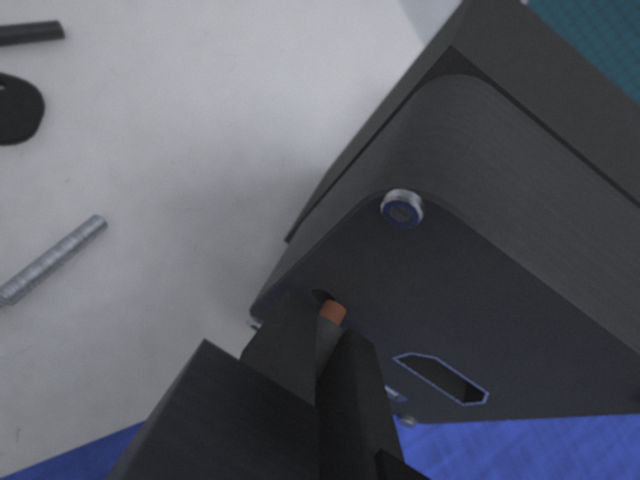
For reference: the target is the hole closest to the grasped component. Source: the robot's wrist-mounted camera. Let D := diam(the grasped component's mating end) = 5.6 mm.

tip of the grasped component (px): [336, 306]
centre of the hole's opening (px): [323, 297]
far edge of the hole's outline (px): [320, 302]
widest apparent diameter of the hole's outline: 26 px
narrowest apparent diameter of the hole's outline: 12 px
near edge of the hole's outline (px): [325, 291]
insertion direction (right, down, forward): [0.40, -0.72, 0.57]
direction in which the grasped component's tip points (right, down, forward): [0.48, -0.77, 0.41]
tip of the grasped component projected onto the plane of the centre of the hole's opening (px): [338, 301]

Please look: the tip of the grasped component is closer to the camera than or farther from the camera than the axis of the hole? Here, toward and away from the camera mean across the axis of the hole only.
closer

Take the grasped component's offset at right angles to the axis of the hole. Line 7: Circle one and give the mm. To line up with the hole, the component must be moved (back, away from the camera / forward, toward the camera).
Back, away from the camera, 1.4 mm

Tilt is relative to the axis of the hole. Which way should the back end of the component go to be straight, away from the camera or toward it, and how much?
Toward the camera, 10 degrees.

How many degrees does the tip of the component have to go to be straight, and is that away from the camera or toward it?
10°, away from the camera

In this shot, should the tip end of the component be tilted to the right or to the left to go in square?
It should be tilted to the left.
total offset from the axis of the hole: 4.1 mm
